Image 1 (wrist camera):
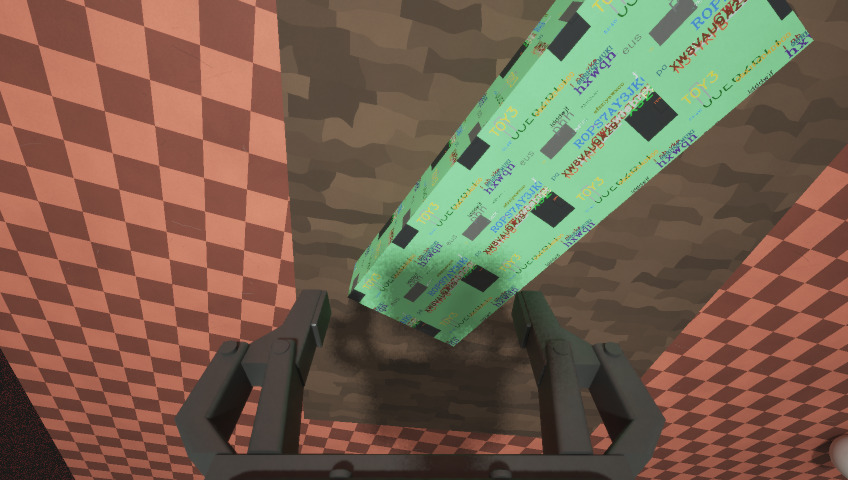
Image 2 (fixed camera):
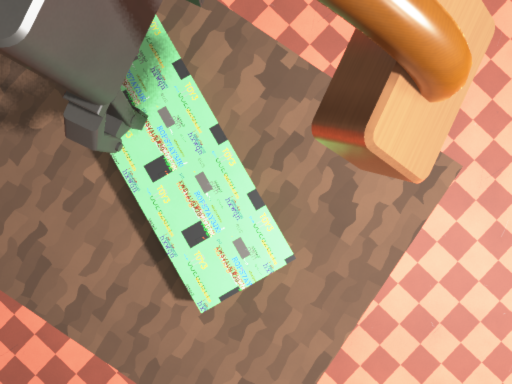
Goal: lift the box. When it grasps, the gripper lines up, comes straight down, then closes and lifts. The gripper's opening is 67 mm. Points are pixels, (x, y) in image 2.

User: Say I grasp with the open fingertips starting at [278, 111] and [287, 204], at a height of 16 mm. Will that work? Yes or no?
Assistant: No
